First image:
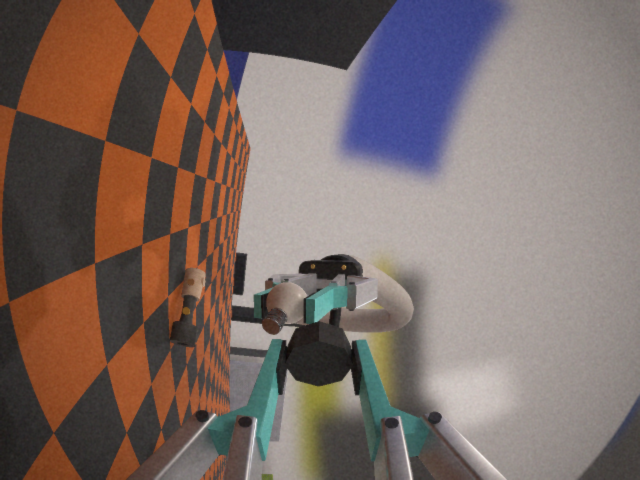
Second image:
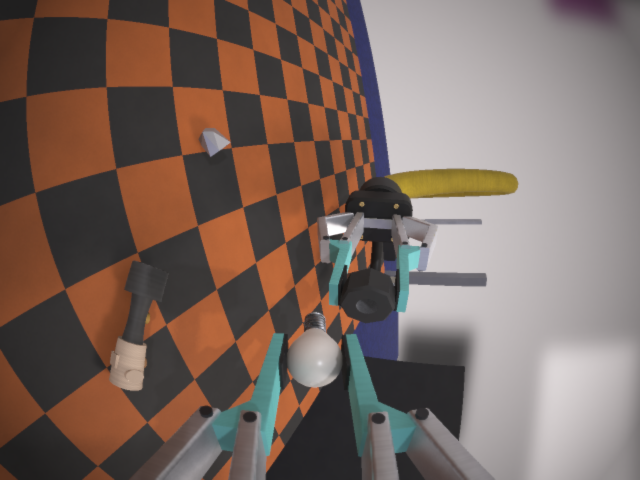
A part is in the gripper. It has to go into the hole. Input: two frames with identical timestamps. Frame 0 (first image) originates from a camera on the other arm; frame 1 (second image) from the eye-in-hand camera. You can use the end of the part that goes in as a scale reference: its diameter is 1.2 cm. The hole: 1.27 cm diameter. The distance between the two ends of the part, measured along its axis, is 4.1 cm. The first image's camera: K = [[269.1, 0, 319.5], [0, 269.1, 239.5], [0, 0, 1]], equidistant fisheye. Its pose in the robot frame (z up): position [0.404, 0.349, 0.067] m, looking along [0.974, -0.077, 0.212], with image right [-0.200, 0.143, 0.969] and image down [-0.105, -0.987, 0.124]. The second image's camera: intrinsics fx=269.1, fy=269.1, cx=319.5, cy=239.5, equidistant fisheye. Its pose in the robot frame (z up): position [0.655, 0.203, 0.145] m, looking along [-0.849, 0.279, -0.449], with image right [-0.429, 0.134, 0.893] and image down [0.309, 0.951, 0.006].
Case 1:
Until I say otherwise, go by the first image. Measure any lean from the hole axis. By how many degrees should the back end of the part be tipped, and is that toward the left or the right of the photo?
14°, toward the left.

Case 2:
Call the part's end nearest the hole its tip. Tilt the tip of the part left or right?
Right

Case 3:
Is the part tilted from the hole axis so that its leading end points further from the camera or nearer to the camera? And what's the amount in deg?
0 deg
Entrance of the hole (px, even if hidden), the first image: [319, 344]
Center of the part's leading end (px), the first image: [270, 327]
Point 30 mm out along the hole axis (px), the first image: [319, 312]
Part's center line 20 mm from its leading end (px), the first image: [283, 309]
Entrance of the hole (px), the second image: [367, 306]
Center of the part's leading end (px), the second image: [315, 318]
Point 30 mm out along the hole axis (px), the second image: [360, 349]
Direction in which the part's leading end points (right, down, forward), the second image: [-0.01, -0.52, 0.85]
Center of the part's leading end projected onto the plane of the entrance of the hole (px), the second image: [320, 302]
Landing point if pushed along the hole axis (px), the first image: [267, 342]
